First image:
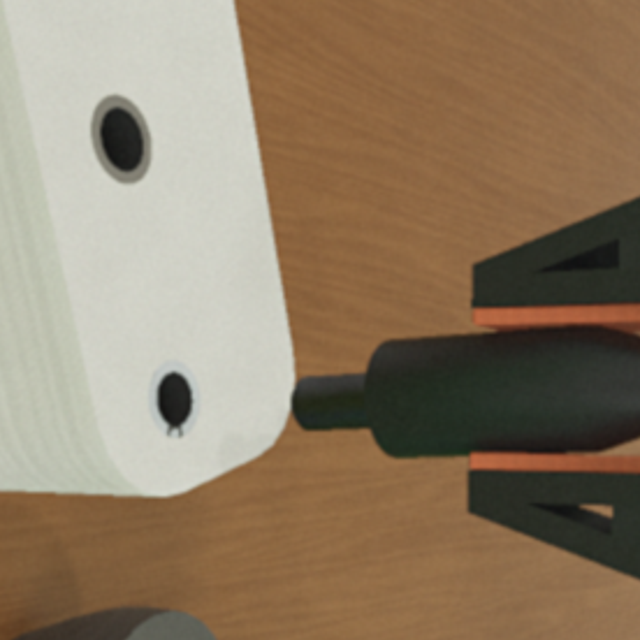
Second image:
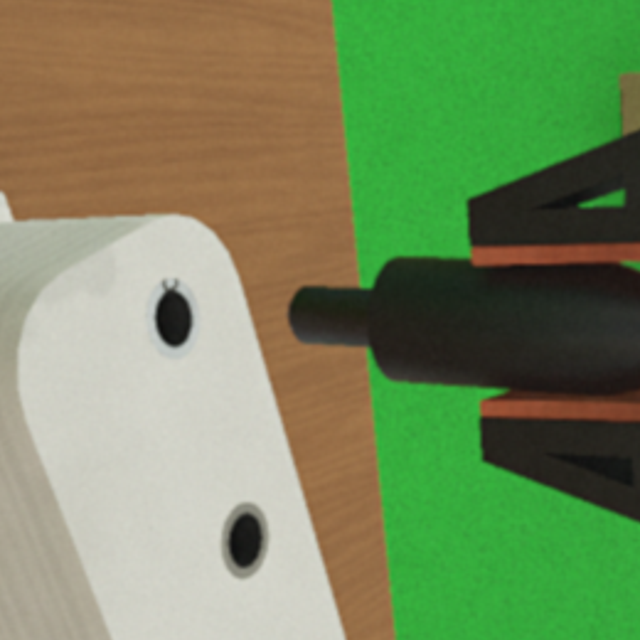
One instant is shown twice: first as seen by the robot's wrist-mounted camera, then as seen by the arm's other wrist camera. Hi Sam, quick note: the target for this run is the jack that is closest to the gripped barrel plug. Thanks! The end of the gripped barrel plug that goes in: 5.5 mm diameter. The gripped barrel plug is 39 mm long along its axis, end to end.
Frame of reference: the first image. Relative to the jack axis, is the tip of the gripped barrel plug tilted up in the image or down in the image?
down

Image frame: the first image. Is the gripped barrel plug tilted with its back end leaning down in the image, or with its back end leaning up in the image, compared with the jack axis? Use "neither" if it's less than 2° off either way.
up

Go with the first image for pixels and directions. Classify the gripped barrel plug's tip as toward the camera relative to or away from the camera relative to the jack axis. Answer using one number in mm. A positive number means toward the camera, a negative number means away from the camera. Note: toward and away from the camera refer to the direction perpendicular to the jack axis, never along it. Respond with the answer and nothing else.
-0.6

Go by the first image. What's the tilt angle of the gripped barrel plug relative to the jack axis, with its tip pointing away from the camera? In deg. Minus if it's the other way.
0.0
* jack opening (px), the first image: (174, 399)
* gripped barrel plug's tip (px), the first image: (301, 404)
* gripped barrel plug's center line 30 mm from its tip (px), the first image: (577, 389)
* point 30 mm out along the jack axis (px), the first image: (426, 399)
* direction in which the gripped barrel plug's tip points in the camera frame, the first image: [-0.91, 0.00, 0.41]
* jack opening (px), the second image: (173, 318)
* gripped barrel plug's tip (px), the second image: (299, 314)
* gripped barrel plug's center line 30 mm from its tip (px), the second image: (593, 329)
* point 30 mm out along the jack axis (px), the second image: (438, 317)
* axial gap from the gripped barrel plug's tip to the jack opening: 15.3 mm
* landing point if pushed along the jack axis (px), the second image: (169, 315)
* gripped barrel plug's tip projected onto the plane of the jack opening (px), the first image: (178, 403)
